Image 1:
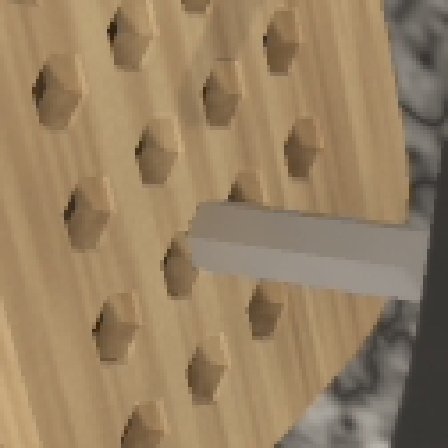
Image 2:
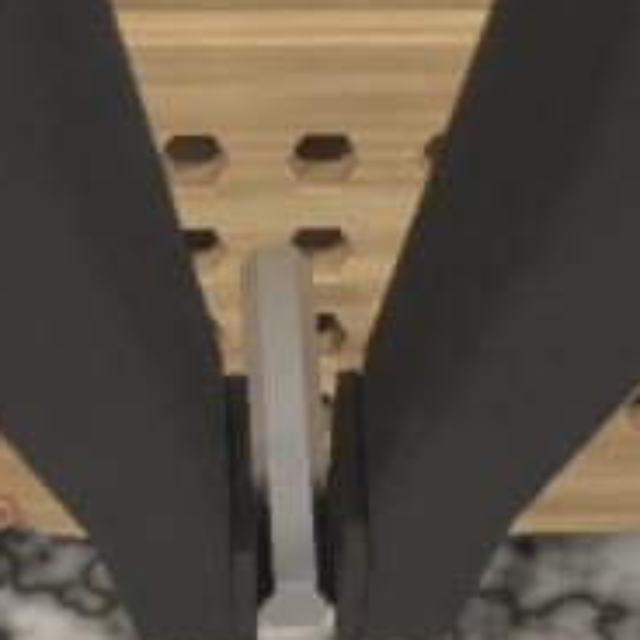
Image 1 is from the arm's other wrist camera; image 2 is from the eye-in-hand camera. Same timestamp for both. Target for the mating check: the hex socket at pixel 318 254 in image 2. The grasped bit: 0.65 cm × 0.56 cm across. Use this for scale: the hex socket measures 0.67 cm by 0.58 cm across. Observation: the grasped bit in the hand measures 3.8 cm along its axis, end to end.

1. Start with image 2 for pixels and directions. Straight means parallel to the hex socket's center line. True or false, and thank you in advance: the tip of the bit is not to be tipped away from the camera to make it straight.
False
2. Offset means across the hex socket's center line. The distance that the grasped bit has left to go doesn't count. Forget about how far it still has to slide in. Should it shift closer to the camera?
No
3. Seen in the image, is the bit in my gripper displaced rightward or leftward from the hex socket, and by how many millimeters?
Leftward, 3.9 mm
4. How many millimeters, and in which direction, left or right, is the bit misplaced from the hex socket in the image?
3.9 mm, left
